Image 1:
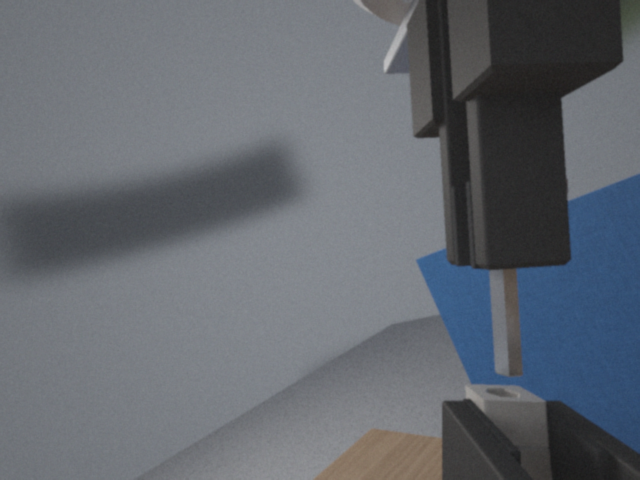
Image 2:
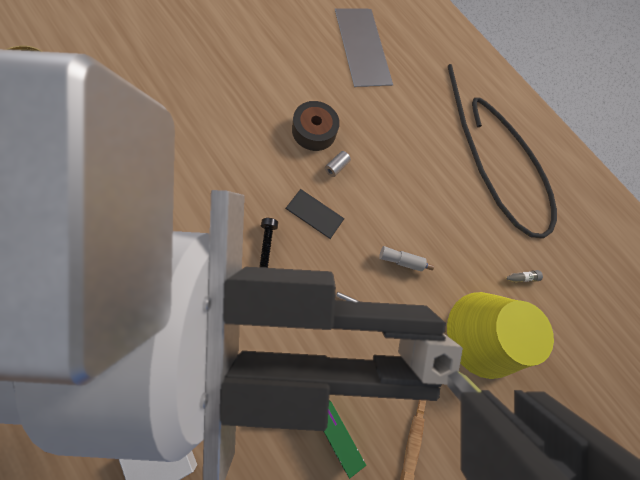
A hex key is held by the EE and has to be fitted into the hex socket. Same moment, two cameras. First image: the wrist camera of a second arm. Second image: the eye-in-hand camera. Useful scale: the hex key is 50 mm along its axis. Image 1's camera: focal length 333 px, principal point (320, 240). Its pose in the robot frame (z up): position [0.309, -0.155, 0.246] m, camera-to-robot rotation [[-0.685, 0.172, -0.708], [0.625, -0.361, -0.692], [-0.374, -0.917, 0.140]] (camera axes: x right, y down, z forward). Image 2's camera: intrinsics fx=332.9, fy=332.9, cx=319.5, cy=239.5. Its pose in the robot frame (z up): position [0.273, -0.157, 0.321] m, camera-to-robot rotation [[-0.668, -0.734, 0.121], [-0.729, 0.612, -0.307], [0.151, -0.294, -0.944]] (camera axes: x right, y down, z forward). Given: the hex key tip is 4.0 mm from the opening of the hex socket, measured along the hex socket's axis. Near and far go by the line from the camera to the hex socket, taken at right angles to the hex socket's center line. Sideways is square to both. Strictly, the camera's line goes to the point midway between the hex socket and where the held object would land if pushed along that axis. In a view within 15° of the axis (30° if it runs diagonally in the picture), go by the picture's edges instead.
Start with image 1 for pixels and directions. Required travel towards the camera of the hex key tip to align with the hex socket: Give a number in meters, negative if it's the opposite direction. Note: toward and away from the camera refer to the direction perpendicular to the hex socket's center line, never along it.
0.004
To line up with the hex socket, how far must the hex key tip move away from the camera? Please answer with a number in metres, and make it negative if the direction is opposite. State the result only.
-0.004
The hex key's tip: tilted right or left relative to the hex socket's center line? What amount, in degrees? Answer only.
0°
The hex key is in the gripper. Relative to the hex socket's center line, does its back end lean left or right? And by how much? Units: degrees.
0°
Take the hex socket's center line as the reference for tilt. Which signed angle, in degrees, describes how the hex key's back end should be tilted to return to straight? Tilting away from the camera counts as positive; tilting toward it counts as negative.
+9°
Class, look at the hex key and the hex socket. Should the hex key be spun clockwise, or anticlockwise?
clockwise
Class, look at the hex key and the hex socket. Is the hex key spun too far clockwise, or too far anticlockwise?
anticlockwise
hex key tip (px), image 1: (508, 372)
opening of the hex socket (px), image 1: (502, 392)
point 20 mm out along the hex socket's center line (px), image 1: (497, 309)
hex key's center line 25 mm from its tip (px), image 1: (502, 275)
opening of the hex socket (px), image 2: (442, 364)
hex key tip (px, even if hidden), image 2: (456, 380)
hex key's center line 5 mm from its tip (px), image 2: (462, 387)
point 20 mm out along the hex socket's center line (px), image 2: (477, 397)
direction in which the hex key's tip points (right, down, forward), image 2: [0.00, -0.02, 1.00]
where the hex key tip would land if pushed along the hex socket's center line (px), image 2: (450, 374)
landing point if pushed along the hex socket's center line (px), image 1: (509, 388)
